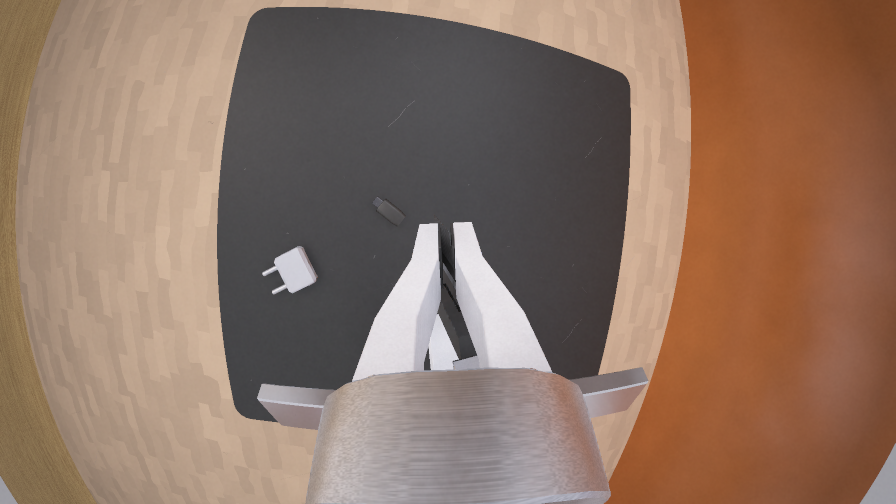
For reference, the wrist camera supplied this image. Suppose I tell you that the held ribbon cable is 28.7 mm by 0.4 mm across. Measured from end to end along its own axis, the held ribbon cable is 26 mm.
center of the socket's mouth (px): (451, 295)
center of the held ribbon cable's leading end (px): (448, 276)
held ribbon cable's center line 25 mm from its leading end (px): (441, 223)
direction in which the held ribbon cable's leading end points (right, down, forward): [0.12, 0.93, 0.36]
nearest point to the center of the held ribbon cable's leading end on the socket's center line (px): (448, 273)
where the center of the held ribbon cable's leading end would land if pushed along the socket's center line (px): (451, 298)

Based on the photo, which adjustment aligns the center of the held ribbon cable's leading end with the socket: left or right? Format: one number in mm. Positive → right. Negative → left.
0.3

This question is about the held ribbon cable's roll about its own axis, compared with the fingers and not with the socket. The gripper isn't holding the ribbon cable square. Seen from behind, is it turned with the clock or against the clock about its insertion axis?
It's turned against the clock.

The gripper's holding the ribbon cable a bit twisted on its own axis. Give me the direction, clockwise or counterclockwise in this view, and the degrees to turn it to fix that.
Clockwise, 13°

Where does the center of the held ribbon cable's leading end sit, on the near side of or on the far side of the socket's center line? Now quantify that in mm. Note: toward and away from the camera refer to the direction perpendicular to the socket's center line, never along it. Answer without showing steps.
near side, 2.8 mm
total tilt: 0°
